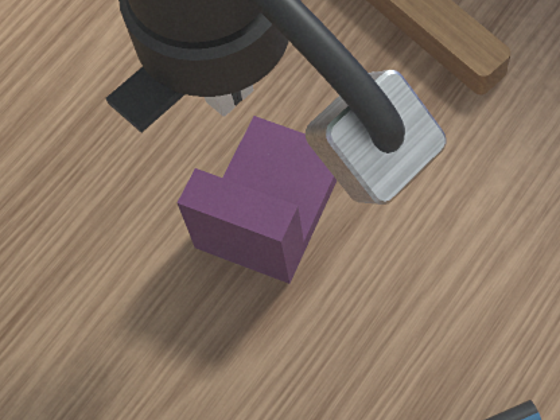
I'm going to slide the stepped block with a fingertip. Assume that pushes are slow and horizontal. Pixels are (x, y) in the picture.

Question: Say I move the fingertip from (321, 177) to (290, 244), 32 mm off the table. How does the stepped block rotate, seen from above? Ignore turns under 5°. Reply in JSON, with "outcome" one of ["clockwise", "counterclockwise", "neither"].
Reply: {"outcome": "clockwise"}
